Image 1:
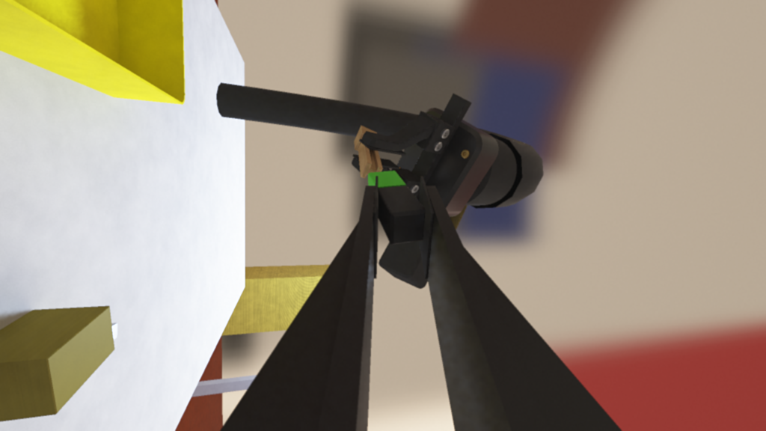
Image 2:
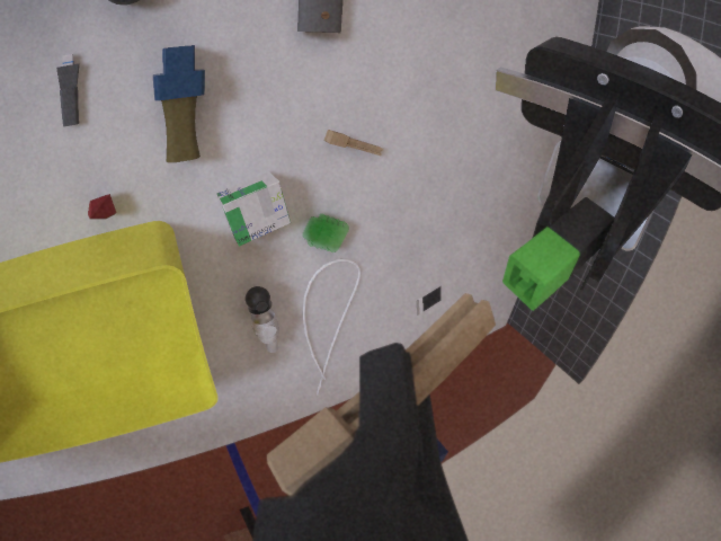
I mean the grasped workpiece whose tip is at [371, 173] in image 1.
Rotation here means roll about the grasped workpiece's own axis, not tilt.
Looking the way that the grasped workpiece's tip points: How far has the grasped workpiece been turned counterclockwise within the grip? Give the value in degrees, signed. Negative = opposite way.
1.2
